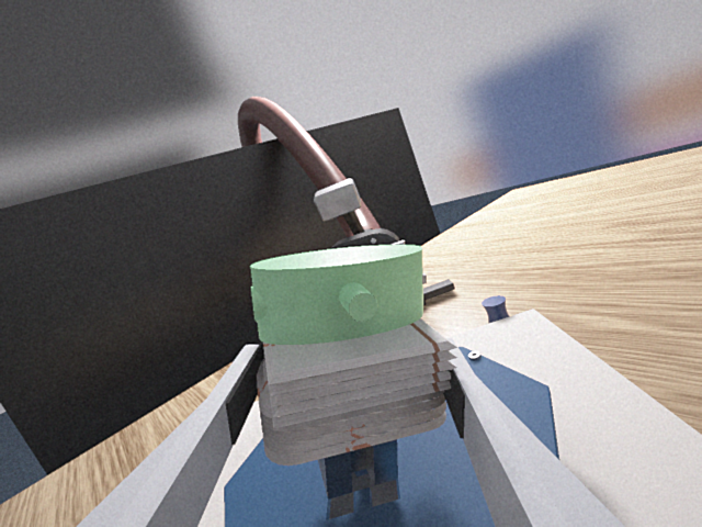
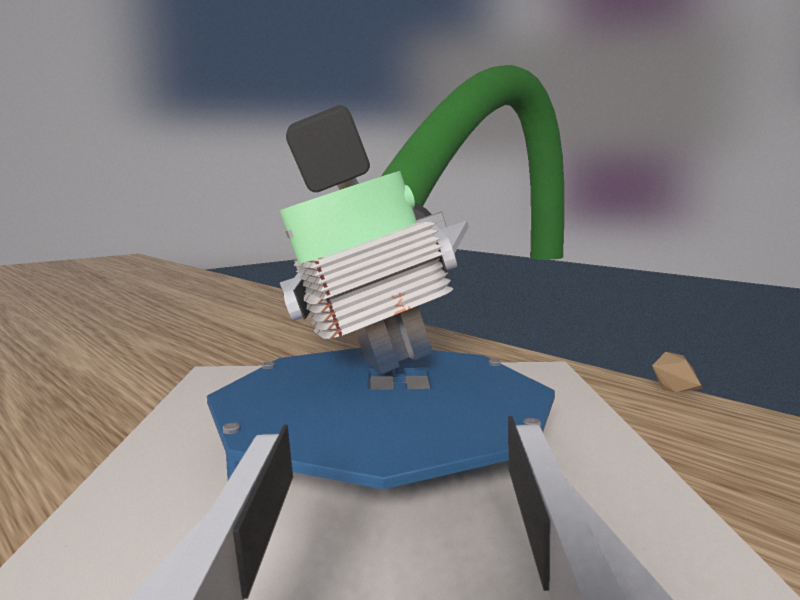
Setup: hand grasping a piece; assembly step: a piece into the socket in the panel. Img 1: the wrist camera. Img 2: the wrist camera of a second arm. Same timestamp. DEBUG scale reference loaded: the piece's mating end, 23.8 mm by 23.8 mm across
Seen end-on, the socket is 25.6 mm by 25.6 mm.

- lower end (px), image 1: [353, 463]
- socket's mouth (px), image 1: [360, 477]
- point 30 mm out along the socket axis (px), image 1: [330, 407]
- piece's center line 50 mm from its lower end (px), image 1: [345, 333]
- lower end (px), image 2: [398, 358]
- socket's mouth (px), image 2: [399, 377]
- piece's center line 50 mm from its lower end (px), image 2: [361, 249]
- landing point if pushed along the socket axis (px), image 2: [399, 376]
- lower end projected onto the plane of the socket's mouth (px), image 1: [361, 481]
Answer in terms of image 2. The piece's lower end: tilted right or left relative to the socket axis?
right
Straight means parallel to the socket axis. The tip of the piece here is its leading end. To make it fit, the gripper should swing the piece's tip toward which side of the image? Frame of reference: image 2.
Left
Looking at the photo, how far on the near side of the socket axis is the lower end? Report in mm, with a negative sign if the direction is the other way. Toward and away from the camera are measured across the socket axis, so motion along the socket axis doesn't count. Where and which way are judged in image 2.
-2.2
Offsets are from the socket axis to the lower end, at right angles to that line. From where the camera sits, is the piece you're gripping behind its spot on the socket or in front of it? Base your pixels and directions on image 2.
Behind
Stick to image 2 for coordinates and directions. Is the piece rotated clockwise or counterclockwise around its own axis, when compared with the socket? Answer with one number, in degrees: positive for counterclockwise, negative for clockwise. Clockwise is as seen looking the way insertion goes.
17
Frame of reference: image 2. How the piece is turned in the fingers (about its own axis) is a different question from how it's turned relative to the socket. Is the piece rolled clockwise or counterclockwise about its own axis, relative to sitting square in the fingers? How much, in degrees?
counterclockwise, 17 deg
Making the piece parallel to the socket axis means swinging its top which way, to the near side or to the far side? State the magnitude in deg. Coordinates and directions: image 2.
near side, 1 deg
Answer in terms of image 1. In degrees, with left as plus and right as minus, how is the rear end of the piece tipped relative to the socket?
-17°
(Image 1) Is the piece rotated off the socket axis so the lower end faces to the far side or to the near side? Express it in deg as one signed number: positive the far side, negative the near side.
7
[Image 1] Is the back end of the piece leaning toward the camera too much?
Yes
